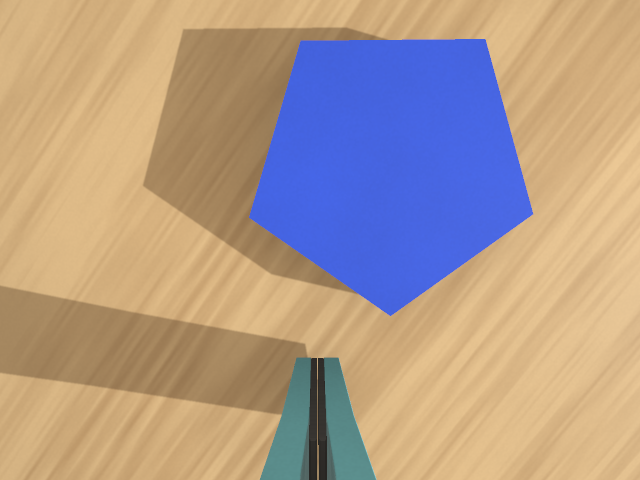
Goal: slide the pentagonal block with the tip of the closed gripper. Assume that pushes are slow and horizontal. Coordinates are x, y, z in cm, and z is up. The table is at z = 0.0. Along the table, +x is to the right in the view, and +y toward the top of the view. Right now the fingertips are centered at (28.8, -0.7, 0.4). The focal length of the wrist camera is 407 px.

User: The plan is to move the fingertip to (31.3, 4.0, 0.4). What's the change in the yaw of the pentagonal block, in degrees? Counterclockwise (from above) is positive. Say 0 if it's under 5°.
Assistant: 26

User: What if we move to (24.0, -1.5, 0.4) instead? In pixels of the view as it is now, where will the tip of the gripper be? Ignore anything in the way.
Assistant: (152, 418)
